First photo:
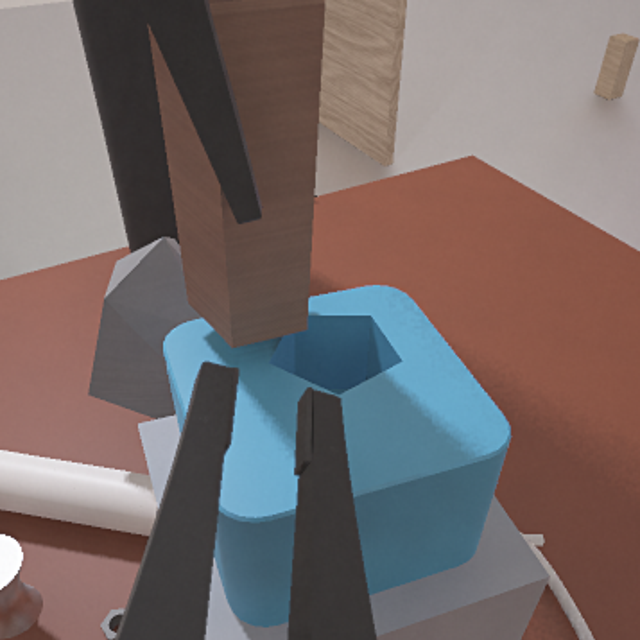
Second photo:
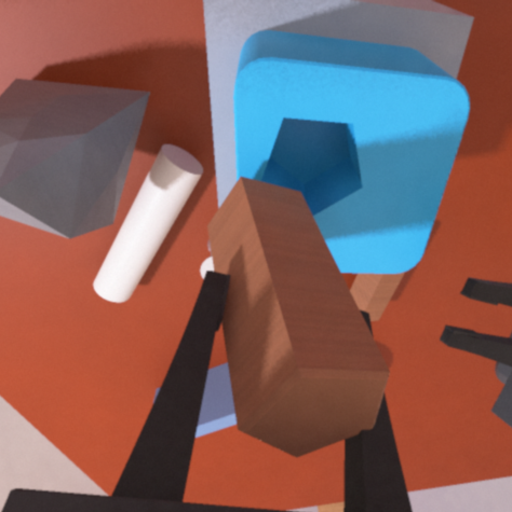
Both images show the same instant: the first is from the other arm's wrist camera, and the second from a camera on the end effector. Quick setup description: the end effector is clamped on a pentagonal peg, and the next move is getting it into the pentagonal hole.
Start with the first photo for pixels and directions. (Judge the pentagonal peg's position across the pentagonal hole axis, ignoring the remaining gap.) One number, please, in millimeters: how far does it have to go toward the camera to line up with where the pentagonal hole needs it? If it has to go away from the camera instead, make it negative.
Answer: +12 mm
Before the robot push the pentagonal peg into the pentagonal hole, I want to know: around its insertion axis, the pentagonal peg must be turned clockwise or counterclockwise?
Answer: Counterclockwise
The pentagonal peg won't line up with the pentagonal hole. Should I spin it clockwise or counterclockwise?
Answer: Spin it 15.9° counterclockwise.
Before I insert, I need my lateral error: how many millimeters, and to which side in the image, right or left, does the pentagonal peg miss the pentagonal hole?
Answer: 22 mm, left
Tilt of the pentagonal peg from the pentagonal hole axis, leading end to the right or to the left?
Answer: left
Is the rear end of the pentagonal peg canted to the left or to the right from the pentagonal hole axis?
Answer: right
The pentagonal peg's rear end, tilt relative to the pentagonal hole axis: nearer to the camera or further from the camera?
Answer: nearer
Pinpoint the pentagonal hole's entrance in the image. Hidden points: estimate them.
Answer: (335, 348)
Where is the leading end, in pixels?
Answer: (253, 305)
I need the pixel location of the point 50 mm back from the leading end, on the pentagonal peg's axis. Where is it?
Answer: (247, 134)
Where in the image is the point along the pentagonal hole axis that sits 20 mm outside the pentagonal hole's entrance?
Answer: (336, 284)
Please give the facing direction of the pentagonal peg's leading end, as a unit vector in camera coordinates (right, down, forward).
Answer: [-0.07, 0.58, 0.81]
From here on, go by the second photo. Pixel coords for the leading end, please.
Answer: (259, 220)
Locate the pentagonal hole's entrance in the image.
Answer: (314, 168)
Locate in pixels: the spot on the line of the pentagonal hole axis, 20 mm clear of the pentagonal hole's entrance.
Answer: (320, 195)
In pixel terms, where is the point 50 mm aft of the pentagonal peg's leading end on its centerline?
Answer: (290, 317)
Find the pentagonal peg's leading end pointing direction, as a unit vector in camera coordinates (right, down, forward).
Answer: [-0.28, -0.69, 0.67]
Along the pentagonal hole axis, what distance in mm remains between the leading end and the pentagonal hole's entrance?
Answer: 6 mm
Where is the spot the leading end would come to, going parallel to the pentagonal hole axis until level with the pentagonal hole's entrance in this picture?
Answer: (259, 212)
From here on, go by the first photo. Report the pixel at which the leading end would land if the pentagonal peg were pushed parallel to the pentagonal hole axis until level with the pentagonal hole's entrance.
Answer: (254, 322)
